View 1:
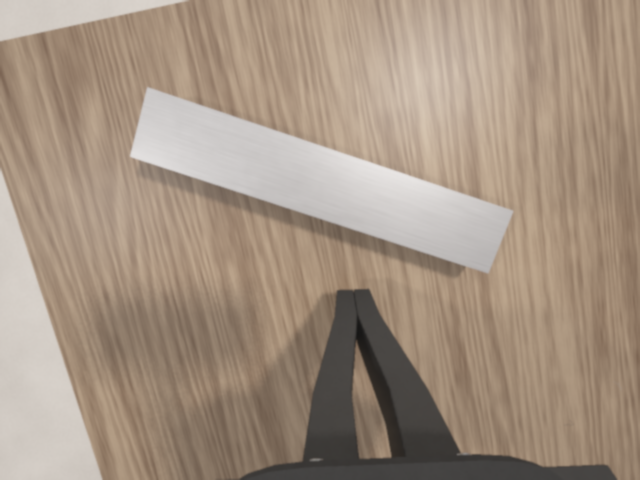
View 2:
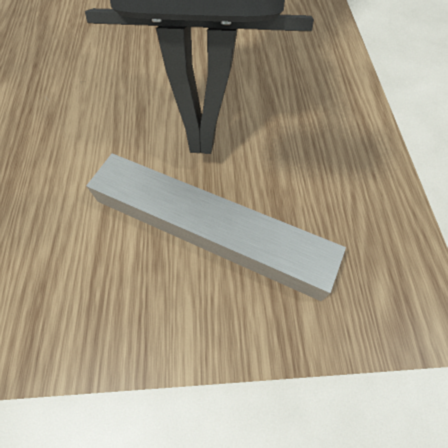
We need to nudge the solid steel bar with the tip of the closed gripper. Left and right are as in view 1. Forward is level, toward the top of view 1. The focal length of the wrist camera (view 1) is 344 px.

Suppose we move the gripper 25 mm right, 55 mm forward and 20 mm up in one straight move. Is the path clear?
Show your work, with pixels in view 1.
Path of the gripper's tip: [352, 303] to [425, 180]
Height above the table: 16 mm to 36 mm
Nothing is in the way.
Answer: Yes

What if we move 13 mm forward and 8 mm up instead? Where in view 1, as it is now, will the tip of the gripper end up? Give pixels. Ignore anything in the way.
[355, 281]
